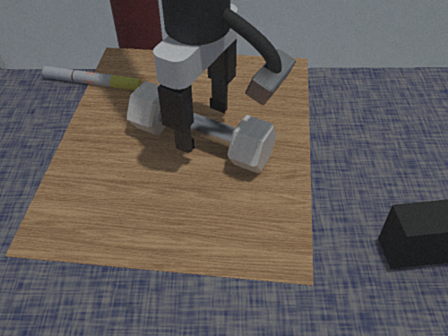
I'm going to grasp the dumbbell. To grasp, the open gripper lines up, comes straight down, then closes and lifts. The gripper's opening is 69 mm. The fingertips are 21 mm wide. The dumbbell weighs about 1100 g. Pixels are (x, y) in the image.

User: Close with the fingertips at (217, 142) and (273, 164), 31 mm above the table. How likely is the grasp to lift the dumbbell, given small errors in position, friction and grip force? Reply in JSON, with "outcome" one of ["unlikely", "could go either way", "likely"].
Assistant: {"outcome": "could go either way"}
